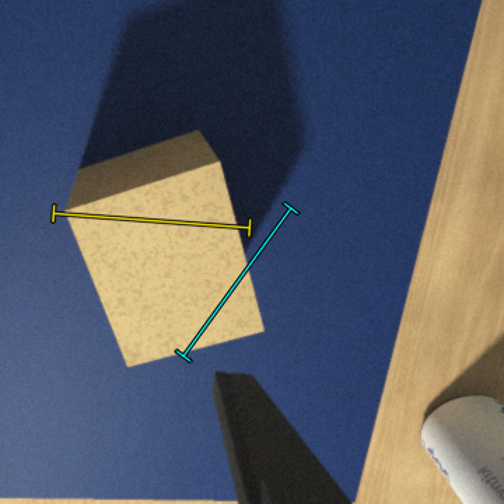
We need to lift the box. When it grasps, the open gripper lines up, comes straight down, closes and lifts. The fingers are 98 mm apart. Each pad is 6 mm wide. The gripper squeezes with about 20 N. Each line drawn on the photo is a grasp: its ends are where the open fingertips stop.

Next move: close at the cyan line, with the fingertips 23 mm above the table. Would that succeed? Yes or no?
No
